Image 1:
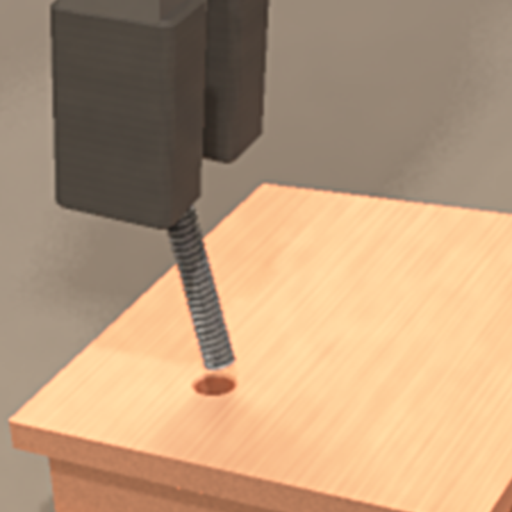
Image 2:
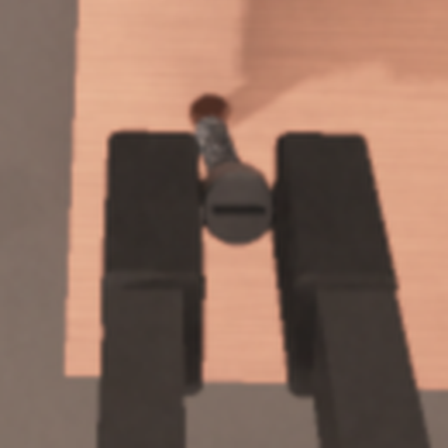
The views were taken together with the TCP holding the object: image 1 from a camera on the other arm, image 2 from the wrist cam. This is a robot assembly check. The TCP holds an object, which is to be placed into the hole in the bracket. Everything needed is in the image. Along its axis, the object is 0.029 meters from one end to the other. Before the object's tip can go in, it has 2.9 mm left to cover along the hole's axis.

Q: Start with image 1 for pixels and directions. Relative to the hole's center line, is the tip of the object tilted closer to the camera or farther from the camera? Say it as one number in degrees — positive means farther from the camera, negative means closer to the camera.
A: -7
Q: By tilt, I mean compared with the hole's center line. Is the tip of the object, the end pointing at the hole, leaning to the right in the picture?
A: Yes
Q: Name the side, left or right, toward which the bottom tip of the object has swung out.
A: right
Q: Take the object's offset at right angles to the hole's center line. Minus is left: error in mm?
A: 0.8 mm
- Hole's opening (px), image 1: (214, 384)
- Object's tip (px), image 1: (220, 364)
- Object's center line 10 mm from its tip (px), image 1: (198, 285)
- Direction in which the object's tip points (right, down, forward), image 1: [0.31, 0.87, 0.38]
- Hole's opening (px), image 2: (210, 113)
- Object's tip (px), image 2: (211, 131)
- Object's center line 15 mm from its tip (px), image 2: (224, 168)
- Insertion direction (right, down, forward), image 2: [0.00, -0.32, 0.95]
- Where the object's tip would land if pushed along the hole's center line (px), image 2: (210, 120)
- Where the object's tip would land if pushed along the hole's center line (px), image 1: (221, 385)
